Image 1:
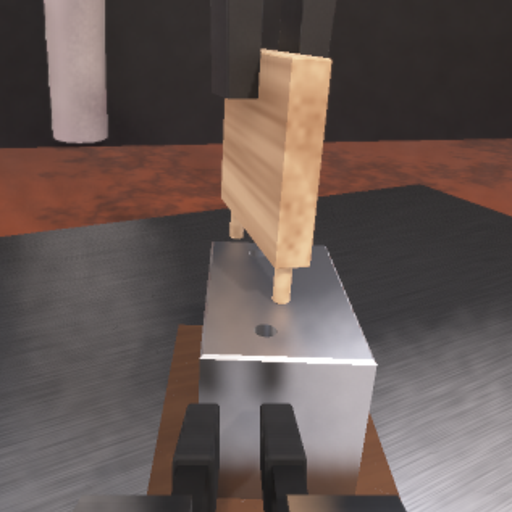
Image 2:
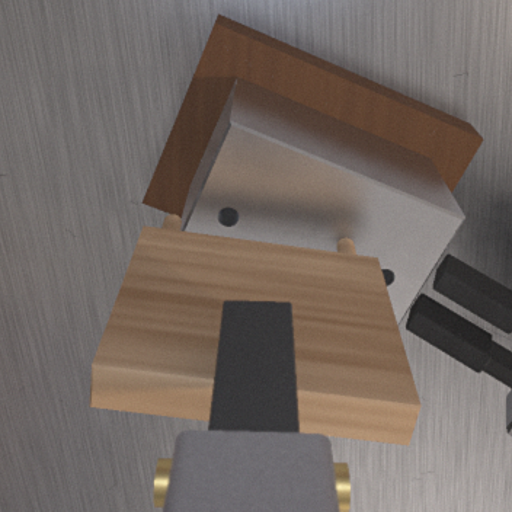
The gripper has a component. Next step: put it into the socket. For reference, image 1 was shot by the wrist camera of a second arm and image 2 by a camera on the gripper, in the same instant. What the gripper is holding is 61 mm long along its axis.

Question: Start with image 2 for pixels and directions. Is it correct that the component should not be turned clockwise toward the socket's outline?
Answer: No
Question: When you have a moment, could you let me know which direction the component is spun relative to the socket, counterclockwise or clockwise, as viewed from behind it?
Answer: Counterclockwise
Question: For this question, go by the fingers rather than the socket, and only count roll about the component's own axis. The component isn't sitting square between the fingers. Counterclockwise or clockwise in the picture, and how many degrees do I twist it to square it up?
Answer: Counterclockwise, 7°
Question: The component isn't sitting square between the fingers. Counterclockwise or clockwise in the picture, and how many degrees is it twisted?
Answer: Clockwise, 7°
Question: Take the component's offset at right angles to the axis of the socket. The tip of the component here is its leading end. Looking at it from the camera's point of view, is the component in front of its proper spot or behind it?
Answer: front
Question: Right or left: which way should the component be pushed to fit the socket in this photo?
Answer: It should be pushed to the right.
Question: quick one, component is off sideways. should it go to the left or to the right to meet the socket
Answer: to the right
